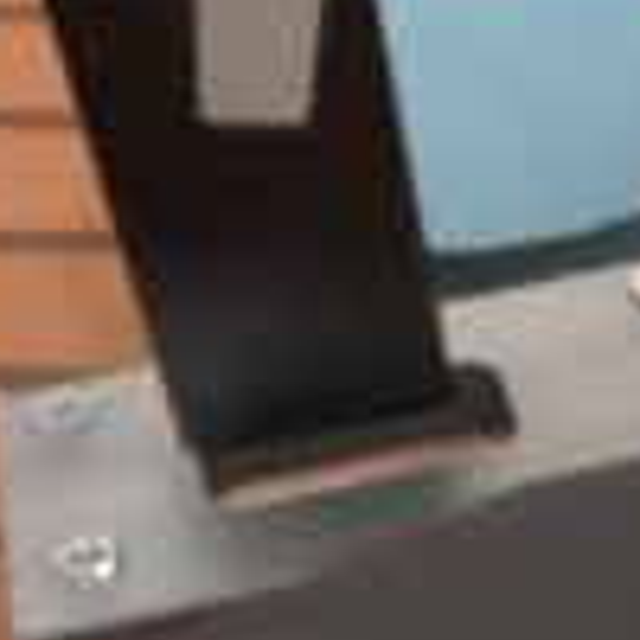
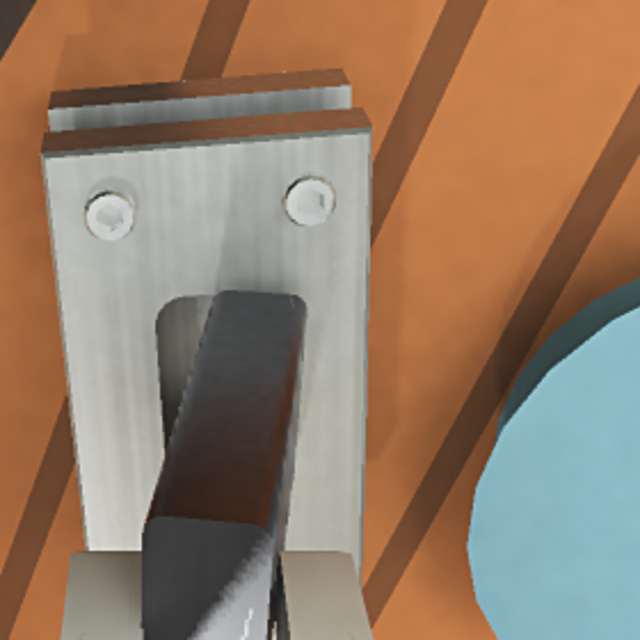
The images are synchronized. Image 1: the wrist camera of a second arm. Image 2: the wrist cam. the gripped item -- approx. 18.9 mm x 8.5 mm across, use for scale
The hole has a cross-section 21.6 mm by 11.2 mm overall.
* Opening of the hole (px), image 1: (356, 432)
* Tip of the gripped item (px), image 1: (314, 388)
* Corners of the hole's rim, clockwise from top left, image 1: (190, 420), (494, 355), (526, 444), (210, 514)
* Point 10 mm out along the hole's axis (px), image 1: (331, 311)
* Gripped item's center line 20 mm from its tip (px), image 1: (258, 166)
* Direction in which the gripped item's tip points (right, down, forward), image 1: [0.03, 0.63, 0.77]
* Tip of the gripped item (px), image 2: (254, 389)
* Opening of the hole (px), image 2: (220, 401)
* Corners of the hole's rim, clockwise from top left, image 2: (153, 298), (277, 289), (281, 494), (167, 502)
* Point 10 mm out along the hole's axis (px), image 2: (226, 453)
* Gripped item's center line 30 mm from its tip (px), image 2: (217, 566)
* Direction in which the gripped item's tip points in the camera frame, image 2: [0.17, -0.53, 0.83]
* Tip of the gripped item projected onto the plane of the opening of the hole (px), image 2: (252, 379)
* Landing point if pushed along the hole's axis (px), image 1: (320, 413)
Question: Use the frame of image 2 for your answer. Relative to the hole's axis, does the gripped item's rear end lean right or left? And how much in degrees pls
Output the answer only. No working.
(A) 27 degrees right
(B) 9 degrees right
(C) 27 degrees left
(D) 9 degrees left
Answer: D
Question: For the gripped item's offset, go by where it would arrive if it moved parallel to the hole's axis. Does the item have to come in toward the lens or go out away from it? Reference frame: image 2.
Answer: out
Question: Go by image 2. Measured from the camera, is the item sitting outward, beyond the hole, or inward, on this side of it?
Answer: Inward
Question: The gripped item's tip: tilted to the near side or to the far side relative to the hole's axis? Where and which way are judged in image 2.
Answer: Far side
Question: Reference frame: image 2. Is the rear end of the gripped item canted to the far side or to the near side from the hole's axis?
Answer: Near side
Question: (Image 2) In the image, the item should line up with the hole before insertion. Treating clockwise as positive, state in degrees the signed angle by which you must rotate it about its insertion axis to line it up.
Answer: -5°
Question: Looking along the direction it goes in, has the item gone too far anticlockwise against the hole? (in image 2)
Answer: No
